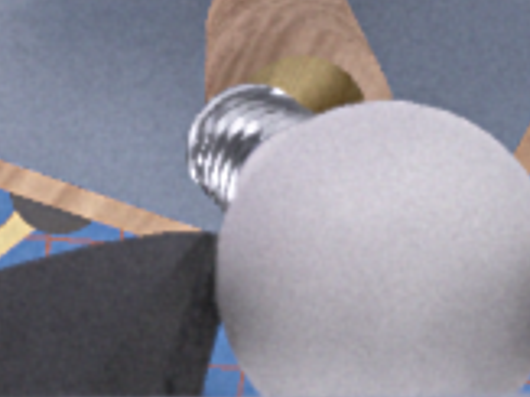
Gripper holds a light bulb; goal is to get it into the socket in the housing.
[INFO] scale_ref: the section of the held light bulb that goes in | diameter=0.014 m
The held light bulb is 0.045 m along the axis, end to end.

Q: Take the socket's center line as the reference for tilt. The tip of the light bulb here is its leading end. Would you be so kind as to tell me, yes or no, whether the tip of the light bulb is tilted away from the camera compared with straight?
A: No
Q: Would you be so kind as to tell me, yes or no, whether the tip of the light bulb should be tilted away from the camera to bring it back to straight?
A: Yes
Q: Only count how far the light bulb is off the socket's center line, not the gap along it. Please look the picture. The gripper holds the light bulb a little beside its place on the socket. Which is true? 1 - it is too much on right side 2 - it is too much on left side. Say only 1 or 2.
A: 2
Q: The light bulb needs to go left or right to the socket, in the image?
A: Right
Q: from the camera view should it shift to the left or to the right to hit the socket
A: to the right
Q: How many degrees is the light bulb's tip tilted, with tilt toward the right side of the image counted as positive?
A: -20°
